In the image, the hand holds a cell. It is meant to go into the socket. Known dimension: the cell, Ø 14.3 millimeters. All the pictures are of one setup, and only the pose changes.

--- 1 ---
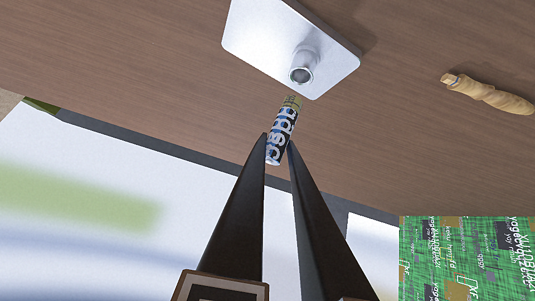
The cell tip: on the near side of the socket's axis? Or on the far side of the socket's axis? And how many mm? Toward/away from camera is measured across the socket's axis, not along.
0.1 mm to the far side
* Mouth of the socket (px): [300, 77]
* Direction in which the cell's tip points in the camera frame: [0.36, -0.87, 0.34]

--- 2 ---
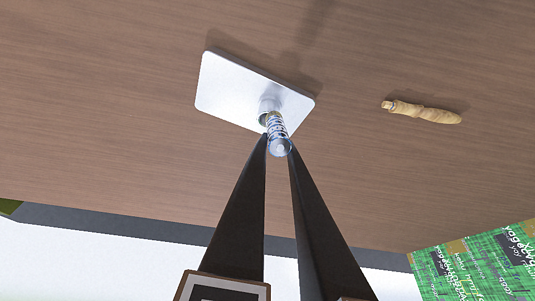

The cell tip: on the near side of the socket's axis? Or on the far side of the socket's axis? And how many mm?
7.6 mm to the near side
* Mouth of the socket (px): [267, 120]
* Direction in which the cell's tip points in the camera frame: [-0.06, -0.50, 0.87]

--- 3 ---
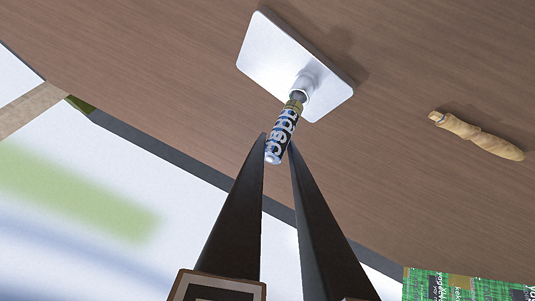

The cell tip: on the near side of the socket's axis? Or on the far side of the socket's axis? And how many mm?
11.8 mm to the near side
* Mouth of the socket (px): [298, 98]
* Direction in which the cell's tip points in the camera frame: [0.38, -0.78, 0.50]

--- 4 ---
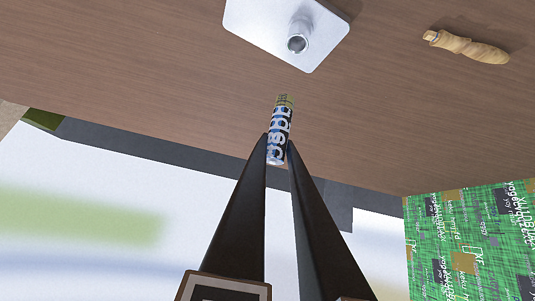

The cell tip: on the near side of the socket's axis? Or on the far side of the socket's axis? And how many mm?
0.0 mm
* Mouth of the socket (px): [296, 45]
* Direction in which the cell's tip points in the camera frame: [0.20, -0.90, 0.38]

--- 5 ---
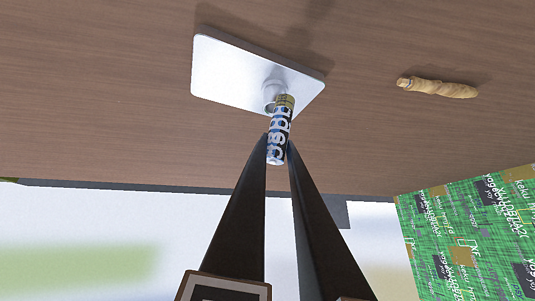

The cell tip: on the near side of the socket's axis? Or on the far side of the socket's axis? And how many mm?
14.3 mm to the near side
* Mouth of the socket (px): [274, 109]
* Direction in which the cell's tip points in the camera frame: [0.20, -0.90, 0.38]

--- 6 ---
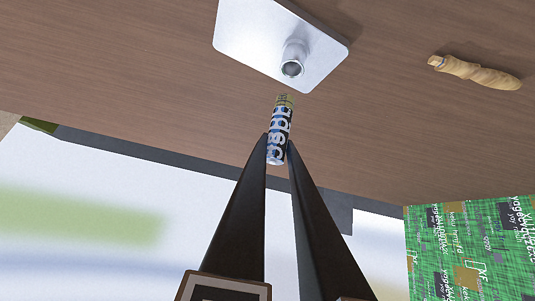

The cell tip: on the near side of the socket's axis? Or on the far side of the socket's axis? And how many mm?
0.0 mm
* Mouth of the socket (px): [291, 70]
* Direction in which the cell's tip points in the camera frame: [0.20, -0.91, 0.37]

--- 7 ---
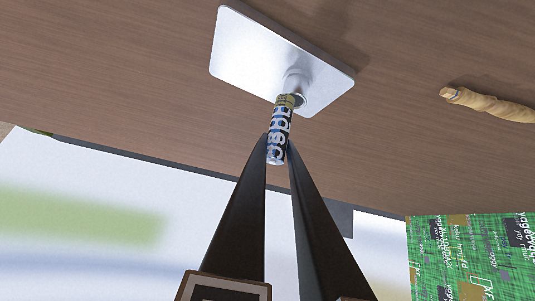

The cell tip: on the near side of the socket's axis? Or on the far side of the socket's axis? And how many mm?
1.2 mm to the near side
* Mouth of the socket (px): [293, 101]
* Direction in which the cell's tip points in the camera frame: [0.20, -0.90, 0.38]
